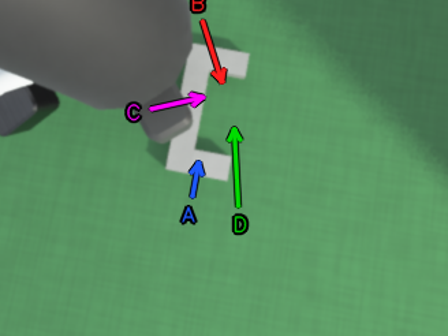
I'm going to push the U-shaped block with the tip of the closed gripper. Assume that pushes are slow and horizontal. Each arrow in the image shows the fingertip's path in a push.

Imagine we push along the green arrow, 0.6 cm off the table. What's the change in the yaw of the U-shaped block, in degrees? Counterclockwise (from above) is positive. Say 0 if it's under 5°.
0
